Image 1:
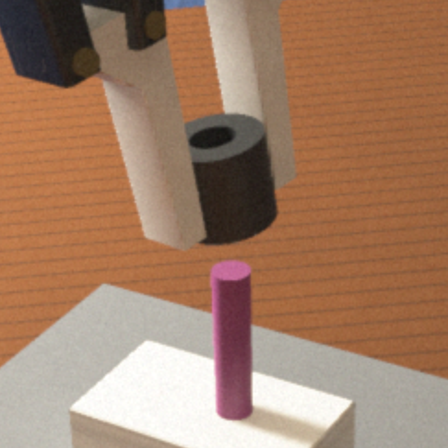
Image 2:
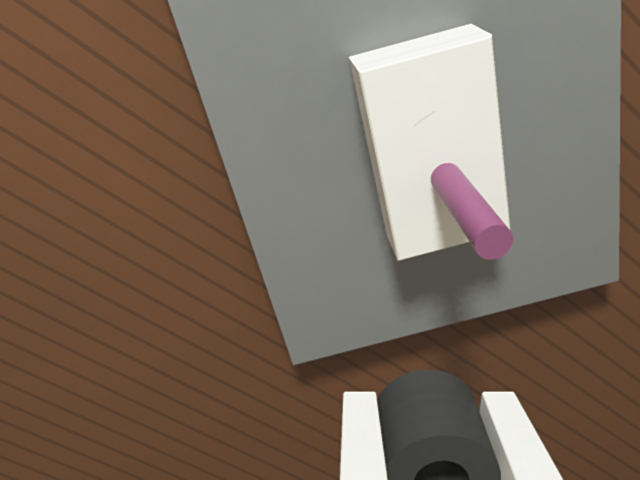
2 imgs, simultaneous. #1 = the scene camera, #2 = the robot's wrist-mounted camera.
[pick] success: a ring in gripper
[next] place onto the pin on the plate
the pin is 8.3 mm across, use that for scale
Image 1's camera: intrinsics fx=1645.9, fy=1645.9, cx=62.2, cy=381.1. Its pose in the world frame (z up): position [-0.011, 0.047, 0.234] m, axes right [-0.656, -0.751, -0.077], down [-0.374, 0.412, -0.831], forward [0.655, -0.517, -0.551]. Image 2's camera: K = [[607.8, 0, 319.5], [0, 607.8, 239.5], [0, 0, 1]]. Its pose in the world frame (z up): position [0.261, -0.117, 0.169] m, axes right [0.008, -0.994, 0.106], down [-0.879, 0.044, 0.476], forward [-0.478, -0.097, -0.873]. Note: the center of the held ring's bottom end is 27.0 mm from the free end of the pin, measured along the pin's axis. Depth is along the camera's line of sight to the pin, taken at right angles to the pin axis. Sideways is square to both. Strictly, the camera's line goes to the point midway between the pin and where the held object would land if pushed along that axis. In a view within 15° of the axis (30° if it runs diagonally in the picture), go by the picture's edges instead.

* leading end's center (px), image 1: (227, 219)
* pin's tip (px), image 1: (230, 270)
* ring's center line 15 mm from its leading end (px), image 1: (214, 147)
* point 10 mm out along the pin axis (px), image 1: (229, 228)
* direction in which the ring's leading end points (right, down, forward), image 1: [0.22, 0.81, 0.54]
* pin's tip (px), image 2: (494, 242)
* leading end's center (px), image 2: (424, 411)
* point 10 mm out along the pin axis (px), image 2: (512, 267)
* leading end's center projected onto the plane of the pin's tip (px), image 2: (393, 323)
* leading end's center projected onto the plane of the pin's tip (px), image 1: (230, 342)

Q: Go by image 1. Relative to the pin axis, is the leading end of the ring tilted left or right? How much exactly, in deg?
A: right, 8.0°

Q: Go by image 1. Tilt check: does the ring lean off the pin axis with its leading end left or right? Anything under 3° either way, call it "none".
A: right

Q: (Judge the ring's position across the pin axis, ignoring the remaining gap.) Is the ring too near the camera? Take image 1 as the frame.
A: Yes

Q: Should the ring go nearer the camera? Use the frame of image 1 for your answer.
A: No

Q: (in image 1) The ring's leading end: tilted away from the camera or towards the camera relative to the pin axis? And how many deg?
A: away, 0.7°

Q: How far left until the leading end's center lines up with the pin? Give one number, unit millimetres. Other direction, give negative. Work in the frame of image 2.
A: -27.2

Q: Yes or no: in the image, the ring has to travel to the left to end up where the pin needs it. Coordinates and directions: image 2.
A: No
